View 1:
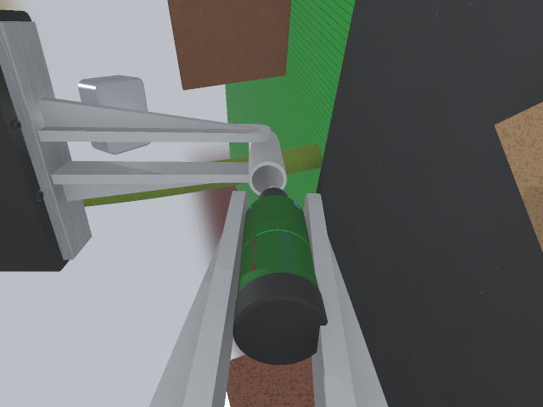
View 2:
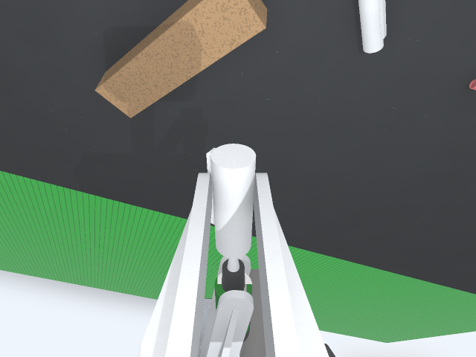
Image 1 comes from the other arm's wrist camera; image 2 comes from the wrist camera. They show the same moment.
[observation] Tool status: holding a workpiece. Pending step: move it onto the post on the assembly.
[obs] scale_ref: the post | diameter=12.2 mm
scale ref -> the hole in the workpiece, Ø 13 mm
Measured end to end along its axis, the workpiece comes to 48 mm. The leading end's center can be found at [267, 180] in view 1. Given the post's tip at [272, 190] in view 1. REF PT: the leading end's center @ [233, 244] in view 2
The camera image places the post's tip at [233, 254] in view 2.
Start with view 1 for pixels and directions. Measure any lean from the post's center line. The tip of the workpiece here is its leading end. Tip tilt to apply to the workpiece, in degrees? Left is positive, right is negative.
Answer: +2°

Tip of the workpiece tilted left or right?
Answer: Right

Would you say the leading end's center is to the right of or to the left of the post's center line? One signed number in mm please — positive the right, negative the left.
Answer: -1.9

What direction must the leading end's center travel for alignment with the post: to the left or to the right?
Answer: Right

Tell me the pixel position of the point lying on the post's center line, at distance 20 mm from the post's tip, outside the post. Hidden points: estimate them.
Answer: [271, 170]

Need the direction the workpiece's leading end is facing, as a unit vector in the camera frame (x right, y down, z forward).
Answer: [0.04, 0.45, -0.89]

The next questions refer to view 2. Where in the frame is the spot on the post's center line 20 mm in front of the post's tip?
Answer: [233, 224]

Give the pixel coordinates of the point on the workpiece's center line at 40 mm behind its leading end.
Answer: [233, 173]

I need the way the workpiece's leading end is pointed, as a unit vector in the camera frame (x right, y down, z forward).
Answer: [-0.01, 0.79, 0.61]

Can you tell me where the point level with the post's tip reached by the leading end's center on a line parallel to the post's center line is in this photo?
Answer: [233, 257]

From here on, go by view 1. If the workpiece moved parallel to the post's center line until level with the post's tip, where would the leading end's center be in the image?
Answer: [267, 190]

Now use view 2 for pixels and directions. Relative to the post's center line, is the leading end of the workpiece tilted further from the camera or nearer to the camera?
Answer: Further

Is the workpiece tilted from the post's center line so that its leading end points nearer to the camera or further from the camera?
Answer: Further
